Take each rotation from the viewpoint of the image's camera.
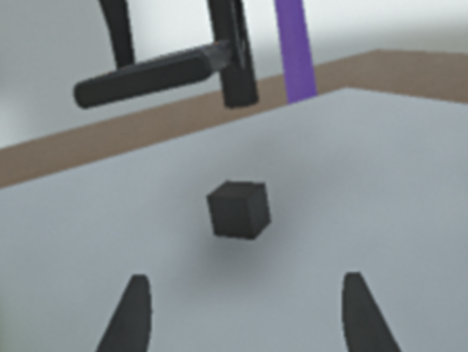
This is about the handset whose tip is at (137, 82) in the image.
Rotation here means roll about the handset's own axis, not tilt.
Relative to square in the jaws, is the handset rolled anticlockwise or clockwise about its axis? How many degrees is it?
5 degrees anticlockwise
